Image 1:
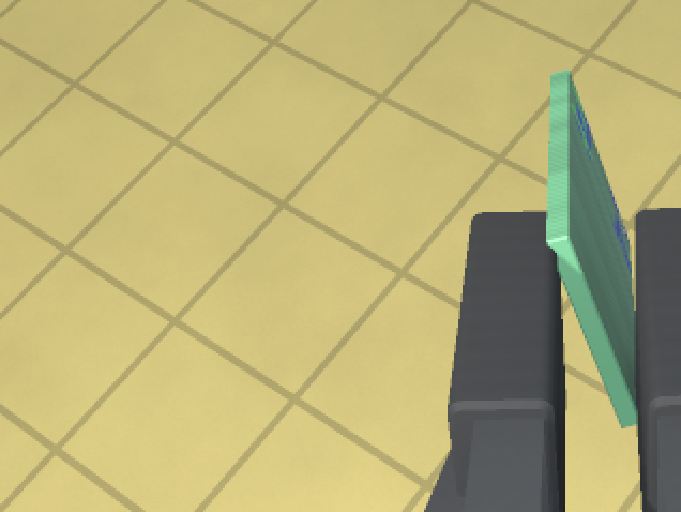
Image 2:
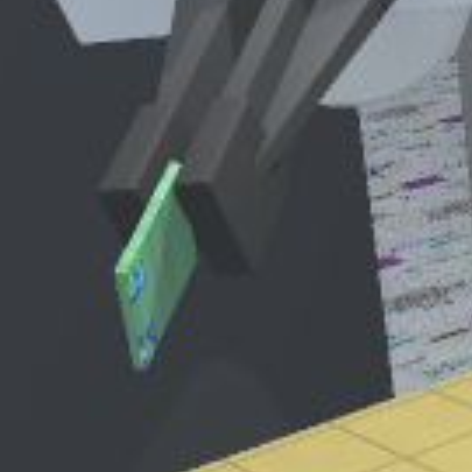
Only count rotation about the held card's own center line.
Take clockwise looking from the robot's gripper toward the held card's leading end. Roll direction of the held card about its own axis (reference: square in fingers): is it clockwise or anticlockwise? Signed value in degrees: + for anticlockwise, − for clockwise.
16
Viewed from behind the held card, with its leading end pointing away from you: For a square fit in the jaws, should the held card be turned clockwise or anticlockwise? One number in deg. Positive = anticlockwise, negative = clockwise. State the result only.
-16
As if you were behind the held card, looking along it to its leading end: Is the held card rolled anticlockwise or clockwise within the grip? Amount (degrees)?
anticlockwise, 16 degrees
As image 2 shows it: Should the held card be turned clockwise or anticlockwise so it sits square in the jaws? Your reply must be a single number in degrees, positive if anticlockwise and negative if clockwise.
16
